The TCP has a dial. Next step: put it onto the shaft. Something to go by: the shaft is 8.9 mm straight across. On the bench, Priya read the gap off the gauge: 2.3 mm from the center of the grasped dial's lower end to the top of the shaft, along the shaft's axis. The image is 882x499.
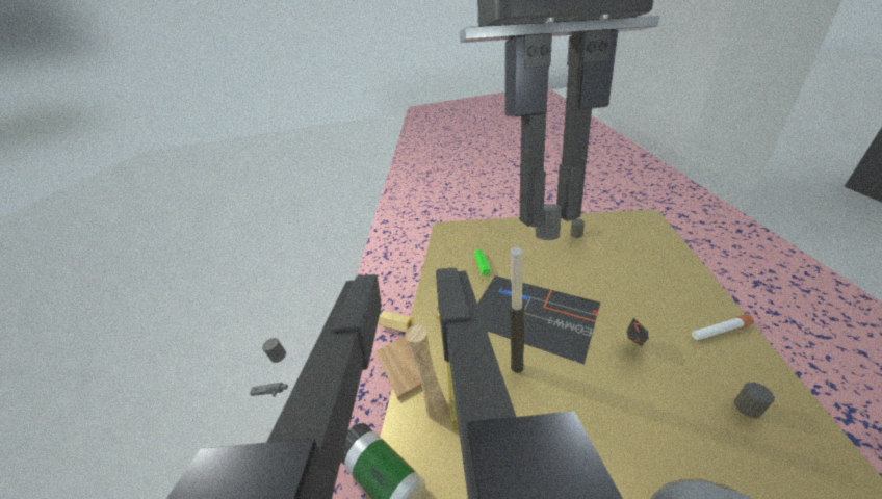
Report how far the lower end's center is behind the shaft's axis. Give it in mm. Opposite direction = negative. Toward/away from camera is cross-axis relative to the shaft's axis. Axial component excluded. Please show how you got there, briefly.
Lower end at (547, 236), shaft at (516, 251)
Gap along the axis ≈ 2.3 mm
Pushed straight on, it lands at (547, 238)
Its miss has a component of 13.2 px away from the viewer
Scale that way ≈ 0.74 px/mm
Offset = 13.2 / 0.74 = 17.8 mm
So: 17.8
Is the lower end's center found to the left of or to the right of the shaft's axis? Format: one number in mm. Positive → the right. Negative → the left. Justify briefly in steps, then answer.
Lower end at (547, 236), shaft at (516, 251)
Gap along the axis ≈ 2.3 mm
Pushed straight on, it lands at (547, 238)
Its miss has a component of 30.0 px to the right
Scale that way ≈ 1.32 px/mm
Offset = 30.0 / 1.32 = 22.7 mm
So: 22.7
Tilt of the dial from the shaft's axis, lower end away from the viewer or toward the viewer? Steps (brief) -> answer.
If it were straight, the dial would be seen about 56° from end-on
It's seen about 69° from end-on
Its rear end leans 69 - 56 = 13° away from the viewer, so its lower end points toward the viewer
So: toward
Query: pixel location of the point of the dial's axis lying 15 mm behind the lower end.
(548, 218)
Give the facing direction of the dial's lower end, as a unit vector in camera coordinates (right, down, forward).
[0.08, 0.92, 0.39]
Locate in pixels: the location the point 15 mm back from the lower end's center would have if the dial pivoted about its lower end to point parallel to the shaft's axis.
(548, 220)
